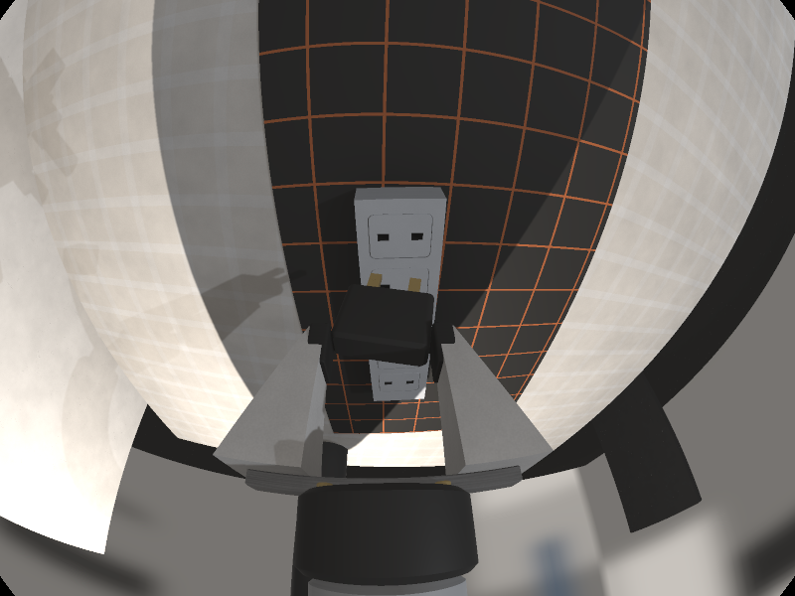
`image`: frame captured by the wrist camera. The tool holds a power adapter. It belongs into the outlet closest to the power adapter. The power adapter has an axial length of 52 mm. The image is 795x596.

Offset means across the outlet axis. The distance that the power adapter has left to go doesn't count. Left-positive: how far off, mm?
5.3 mm
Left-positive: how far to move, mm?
-5.3 mm
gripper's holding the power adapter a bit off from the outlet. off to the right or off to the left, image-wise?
to the left
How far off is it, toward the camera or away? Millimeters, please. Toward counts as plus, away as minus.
-5.4 mm
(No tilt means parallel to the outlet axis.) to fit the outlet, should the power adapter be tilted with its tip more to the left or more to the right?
left
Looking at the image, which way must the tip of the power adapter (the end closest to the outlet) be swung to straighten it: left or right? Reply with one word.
left
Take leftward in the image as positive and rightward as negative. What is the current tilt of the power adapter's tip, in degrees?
-12°
